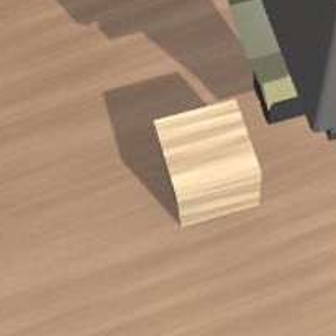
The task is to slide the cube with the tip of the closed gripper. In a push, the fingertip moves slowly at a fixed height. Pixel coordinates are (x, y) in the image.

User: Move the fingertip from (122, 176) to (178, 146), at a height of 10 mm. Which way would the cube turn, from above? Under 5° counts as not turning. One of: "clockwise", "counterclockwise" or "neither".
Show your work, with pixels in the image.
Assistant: In the image, it goes mostly right.
The center of mass is at (207, 164). Projected to the push's height, it's at (208, 169).
The push's line passes above the center of mass.
Pushing right, above the center of mass, turns it clockwise.
Answer: clockwise
